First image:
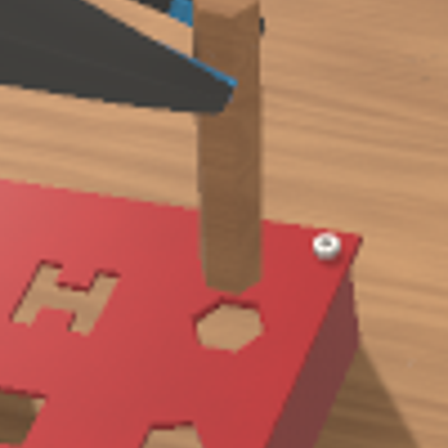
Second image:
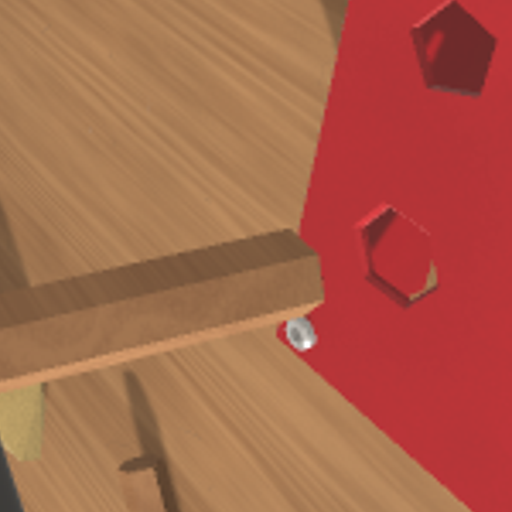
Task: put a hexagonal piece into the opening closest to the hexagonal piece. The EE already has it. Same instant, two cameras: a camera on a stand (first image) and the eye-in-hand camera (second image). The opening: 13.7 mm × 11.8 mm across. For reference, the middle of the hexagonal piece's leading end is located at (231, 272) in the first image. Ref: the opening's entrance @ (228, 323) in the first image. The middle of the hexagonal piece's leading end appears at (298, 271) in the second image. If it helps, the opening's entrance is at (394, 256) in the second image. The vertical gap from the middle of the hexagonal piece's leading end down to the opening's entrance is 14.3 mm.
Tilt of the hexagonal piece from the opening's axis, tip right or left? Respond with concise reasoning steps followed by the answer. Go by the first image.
Tip at (231, 272)
50 mm back along its center line: (227, 72)
If it were straight, that would be at (195, 63)
The difference has a component of 30.0 px right
At about 5.86 px/mm, that's 30.0 / 5.86 = 5.1 mm
Its rear end leans asin(5.1 / 50) = 6° that way, so its tip points left
Answer: left
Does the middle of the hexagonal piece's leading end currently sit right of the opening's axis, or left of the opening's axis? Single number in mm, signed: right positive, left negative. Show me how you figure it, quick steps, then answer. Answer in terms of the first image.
Tip at (231, 272), opening at (228, 323)
Gap along the axis ≈ 14.3 mm
Pushed straight in, it lands at (241, 327)
Its miss has a component of 12.0 px right
Scale that way ≈ 5.38 px/mm
Offset = 12.0 / 5.38 = 2.2 mm
Answer: 2.2
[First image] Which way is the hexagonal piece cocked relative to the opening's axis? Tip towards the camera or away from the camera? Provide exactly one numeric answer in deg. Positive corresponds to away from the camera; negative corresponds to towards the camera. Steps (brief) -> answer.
If it were straight, the hexagonal piece would be seen about 46° from end-on
It's seen about 43° from end-on
Its rear end leans 46 - 43 = 3° towards the camera, so its tip points away from the camera
Answer: 3
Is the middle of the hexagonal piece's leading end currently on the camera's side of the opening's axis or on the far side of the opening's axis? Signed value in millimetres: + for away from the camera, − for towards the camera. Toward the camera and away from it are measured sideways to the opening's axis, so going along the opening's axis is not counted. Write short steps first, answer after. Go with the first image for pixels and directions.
The first image: tip at (231, 272), opening at (228, 323)
The second image: tip at (298, 271), opening at (394, 256)
Let g be the gap along the axis, d the offset away from the first image's camera, and s the offset to the right in the first image
s ≈ 2.2 mm
In the first image it looks 9.1 mm out along the axis: 0.71 g + 0.7 d = 9.1
In the second image it looks -2.4 mm across the axis (down is positive): 0.92 d - 0.39 s = -2.4
Solving: g = 14.5 mm, d = -1.7 mm
Answer: -1.7
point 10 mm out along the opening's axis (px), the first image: (221, 285)
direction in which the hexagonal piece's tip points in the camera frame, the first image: [-0.04, 0.66, 0.75]
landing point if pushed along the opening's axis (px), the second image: (379, 242)
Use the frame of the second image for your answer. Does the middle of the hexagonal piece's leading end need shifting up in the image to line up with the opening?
no
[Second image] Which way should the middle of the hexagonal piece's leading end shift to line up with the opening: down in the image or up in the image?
down
